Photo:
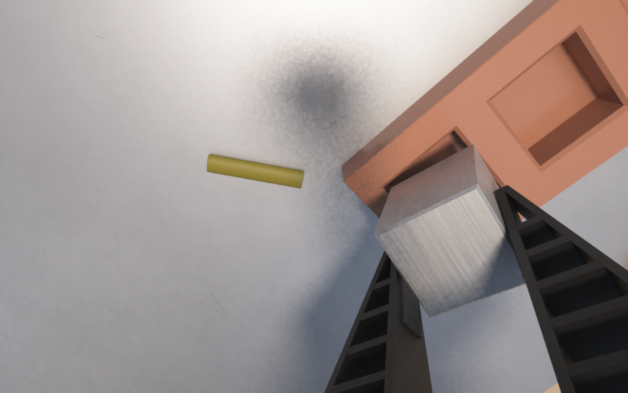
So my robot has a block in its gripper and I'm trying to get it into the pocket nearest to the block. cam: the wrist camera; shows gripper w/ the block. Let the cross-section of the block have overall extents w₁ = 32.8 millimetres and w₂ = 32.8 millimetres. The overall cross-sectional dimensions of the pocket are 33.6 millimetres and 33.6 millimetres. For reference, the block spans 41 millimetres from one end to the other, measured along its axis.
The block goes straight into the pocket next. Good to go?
No. Swing the block's rear end 16° right, pivoting on its leading end. Turn it 7° counterclockwise, as seen from its rear end. Shift the block 1.1 mm left and 1.1 mm up in the image. Then push it straight in.

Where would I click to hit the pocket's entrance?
x=445, y=191

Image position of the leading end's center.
x=453, y=202

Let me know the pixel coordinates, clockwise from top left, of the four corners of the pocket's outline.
x=383, y=189, x=455, y=131, x=506, y=193, x=435, y=244

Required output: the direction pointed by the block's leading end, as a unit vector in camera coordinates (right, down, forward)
[0.29, -0.38, 0.87]

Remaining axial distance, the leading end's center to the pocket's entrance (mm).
7.9 mm

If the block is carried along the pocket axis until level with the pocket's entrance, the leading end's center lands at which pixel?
x=447, y=194

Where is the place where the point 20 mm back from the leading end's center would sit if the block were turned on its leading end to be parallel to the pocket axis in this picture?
x=470, y=228
